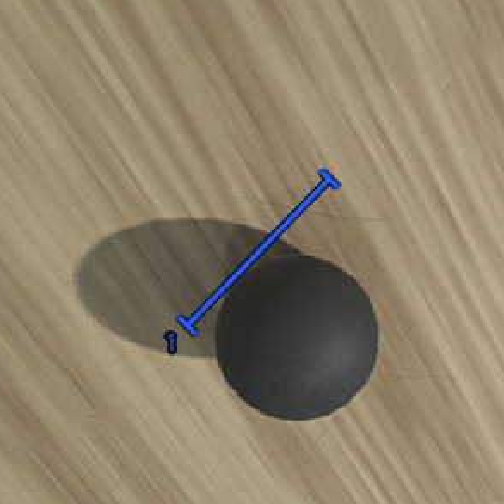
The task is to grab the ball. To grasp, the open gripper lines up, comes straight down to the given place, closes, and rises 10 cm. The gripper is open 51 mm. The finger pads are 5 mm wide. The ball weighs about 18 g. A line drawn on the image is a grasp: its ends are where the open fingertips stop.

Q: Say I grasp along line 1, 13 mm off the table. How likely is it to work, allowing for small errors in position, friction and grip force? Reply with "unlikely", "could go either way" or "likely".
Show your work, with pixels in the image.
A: Open fingertips: [187, 325] and [329, 179]
Way in: clear.
The fingers overlap it by 15 mm from their tips.
They only catch its edge, so the first finger pushes it aside.
Answer: unlikely
